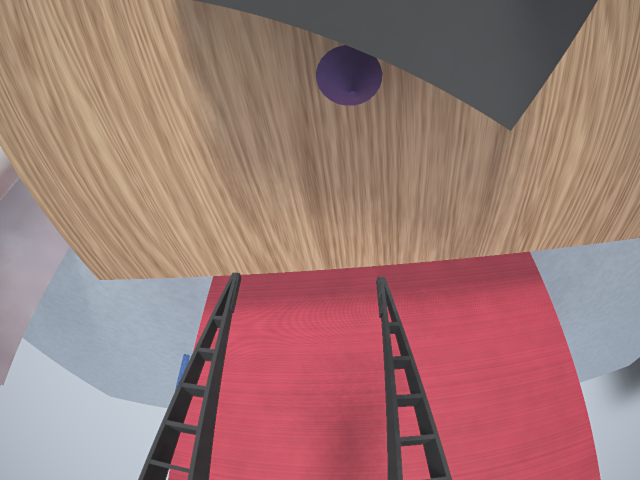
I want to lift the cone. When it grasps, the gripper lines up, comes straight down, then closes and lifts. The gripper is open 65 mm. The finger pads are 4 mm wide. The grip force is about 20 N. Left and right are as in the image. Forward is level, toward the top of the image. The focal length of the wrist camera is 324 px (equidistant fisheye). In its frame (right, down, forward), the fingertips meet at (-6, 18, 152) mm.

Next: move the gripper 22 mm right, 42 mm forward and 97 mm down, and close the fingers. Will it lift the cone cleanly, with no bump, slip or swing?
No.
